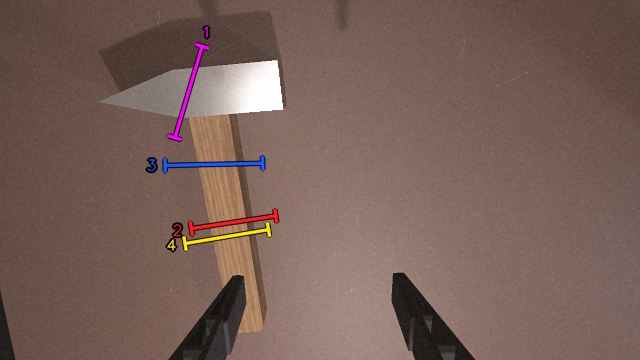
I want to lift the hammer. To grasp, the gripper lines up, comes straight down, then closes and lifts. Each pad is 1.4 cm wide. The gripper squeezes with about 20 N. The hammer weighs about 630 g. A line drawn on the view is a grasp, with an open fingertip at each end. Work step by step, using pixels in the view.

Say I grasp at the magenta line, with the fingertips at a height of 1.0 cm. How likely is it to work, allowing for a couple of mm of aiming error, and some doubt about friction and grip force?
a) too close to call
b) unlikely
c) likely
Open fingertips: (174, 137) and (202, 46)
Way in: clear.
The fingers overlap it by 1.9 cm from their tips.
Width at the pads: 3.4 cm
Once gripped, the pads press on it about 10° from head-on.
Weight: about 630 g
Center of mass: (215, 105), 2.0 cm horizontally from the middle of where it's gripped
The pads can hold that.
Answer: c
